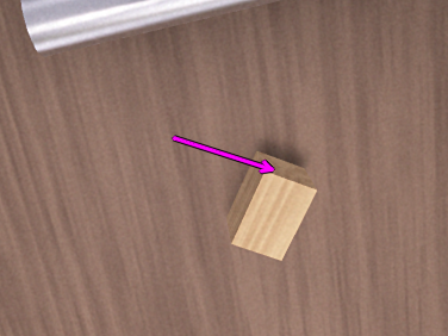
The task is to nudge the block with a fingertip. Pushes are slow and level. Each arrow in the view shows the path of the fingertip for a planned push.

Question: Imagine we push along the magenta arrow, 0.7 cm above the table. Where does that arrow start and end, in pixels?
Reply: From (174, 138) to (271, 169)

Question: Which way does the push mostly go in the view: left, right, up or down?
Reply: right

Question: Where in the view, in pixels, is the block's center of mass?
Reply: (268, 205)

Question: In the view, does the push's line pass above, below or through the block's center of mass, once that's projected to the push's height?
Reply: Above it

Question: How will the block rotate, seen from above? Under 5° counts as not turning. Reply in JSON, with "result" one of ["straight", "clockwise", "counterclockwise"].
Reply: {"result": "clockwise"}
